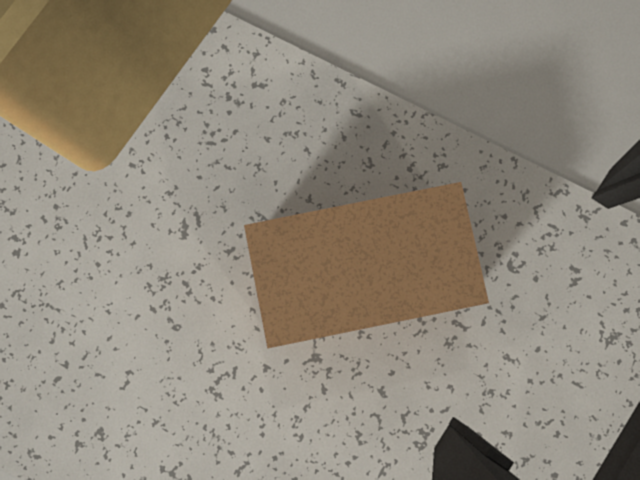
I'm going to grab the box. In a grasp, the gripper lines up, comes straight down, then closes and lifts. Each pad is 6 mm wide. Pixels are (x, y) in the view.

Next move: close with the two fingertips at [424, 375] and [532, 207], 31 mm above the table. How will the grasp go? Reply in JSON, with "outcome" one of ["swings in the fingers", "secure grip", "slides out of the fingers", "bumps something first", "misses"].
{"outcome": "slides out of the fingers"}
